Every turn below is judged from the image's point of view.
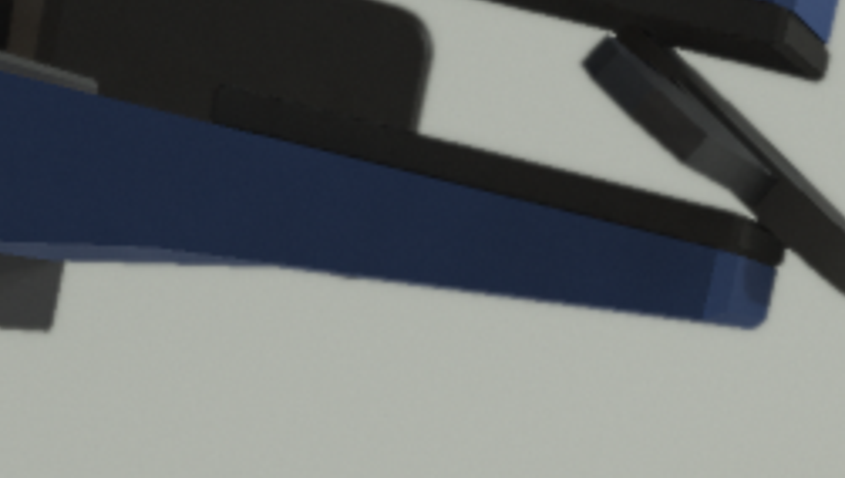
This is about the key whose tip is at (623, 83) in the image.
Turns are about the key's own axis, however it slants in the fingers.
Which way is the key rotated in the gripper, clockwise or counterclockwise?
clockwise
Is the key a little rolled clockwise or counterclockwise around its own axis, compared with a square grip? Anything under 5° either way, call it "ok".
clockwise
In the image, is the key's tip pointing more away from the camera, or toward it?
toward
